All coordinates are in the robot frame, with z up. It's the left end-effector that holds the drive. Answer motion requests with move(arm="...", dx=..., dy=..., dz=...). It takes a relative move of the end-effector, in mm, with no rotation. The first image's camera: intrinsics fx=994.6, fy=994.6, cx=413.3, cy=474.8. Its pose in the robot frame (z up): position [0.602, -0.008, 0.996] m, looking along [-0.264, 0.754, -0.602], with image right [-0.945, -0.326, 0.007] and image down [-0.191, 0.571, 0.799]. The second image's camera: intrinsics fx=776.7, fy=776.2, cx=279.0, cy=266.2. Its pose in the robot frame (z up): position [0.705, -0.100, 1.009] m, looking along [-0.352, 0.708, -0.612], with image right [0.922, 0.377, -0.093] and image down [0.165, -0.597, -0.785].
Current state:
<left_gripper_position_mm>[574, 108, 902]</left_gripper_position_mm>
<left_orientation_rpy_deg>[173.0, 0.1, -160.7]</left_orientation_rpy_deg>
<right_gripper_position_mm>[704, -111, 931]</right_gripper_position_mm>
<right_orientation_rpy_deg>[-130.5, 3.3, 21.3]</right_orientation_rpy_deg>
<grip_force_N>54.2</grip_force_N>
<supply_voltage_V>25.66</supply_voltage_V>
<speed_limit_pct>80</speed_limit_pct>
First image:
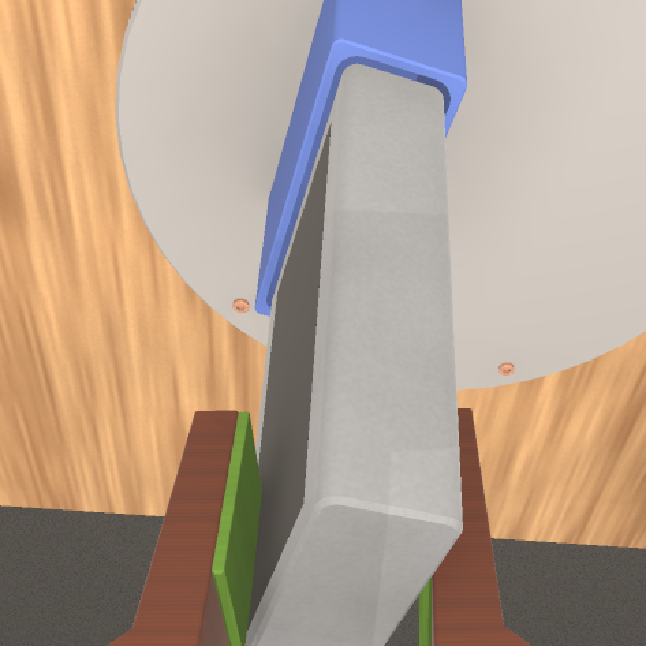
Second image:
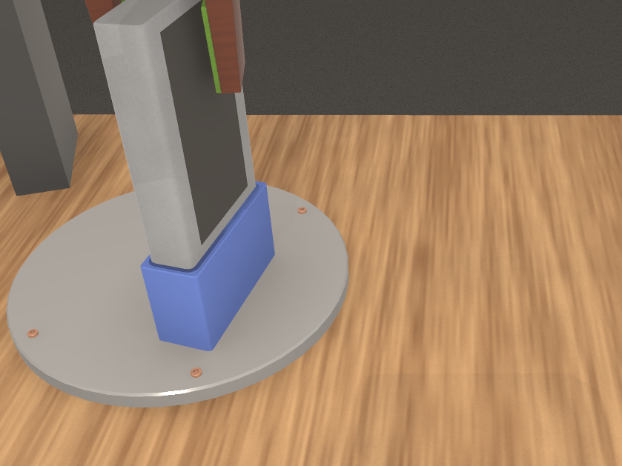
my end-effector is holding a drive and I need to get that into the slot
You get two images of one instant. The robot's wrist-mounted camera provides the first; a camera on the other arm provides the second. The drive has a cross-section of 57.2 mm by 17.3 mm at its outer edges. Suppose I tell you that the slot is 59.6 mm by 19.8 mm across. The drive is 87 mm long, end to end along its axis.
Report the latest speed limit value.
80%
